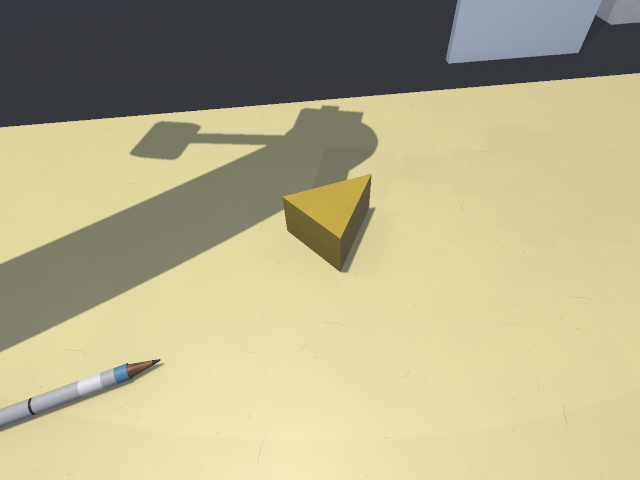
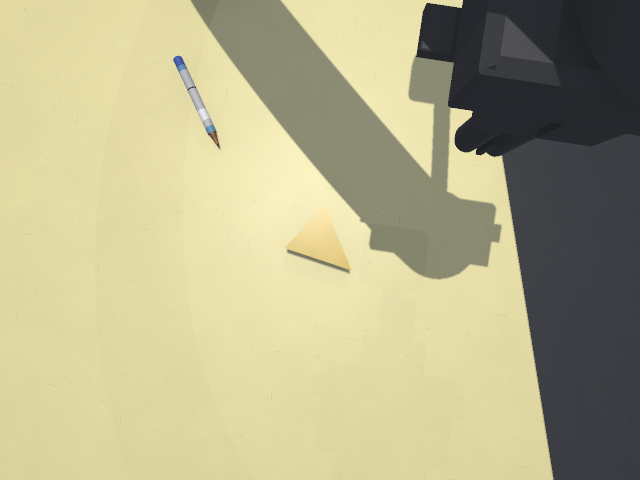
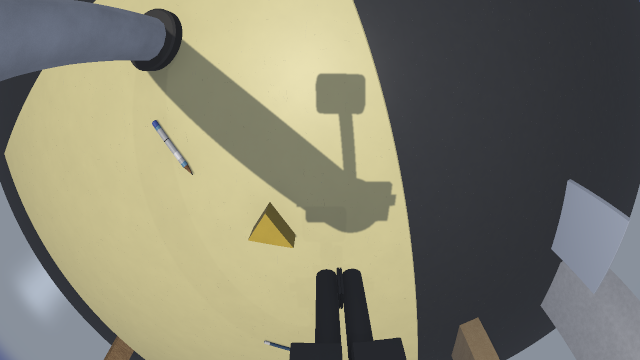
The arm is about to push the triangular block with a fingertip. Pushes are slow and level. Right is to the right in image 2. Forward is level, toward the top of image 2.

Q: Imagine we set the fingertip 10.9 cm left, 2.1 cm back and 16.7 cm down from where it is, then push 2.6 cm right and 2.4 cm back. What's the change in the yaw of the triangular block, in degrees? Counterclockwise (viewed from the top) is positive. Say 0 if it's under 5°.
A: -49
